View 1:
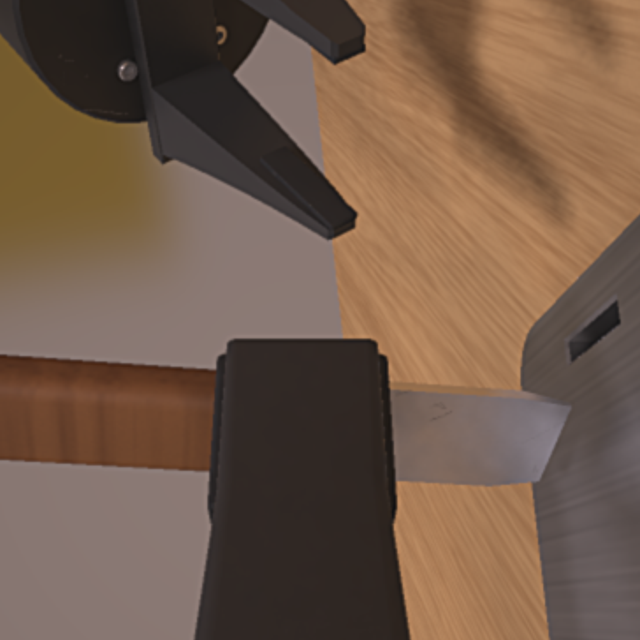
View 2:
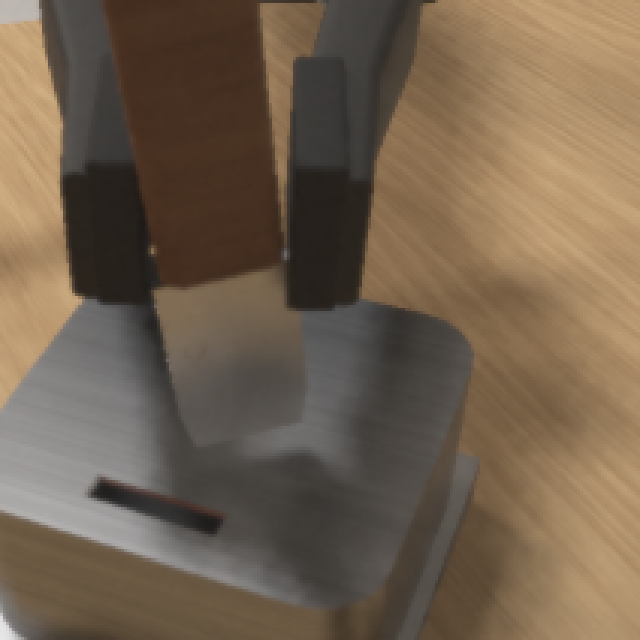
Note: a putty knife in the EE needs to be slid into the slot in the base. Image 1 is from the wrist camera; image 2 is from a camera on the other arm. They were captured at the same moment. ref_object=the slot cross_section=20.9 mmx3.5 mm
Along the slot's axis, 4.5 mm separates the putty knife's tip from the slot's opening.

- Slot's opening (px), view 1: [589, 332]
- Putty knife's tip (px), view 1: [553, 443]
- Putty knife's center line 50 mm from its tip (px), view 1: [235, 423]
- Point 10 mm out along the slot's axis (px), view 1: [525, 335]
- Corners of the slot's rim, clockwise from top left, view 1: [565, 341], [615, 297], [618, 321], [567, 362]
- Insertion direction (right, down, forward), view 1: [1.00, -0.04, 0.06]
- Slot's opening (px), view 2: [155, 505]
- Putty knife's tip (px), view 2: [248, 432]
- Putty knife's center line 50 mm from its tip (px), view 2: [206, 166]
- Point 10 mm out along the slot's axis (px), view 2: [151, 459]
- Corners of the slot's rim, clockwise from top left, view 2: [98, 478], [224, 516], [215, 534], [87, 494]
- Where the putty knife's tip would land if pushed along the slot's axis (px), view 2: [248, 452]
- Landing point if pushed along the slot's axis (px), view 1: [581, 442]

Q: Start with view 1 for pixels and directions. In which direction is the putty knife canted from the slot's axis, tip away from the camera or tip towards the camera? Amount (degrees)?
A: Away, 3°

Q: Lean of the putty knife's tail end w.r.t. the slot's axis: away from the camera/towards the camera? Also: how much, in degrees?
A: Towards, 3°

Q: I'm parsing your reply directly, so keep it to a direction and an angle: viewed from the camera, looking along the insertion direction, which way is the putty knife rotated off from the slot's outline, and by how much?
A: counterclockwise 34°

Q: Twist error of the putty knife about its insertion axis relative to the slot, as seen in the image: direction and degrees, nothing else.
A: counterclockwise 34°

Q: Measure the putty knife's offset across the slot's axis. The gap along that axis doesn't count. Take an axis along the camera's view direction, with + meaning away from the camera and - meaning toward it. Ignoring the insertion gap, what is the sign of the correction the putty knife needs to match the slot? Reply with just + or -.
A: -

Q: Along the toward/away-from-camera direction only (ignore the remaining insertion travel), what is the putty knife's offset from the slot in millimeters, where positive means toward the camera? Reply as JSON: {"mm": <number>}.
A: {"mm": -5}

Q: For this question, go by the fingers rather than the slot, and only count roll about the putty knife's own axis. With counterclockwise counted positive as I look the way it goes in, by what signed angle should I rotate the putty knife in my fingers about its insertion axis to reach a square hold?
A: -14°

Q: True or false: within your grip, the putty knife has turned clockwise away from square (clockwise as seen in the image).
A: False

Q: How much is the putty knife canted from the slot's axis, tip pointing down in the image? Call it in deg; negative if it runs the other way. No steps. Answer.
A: 6

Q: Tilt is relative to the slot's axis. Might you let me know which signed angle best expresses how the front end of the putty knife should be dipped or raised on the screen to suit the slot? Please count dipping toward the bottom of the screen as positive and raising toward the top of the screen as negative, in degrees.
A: -6°
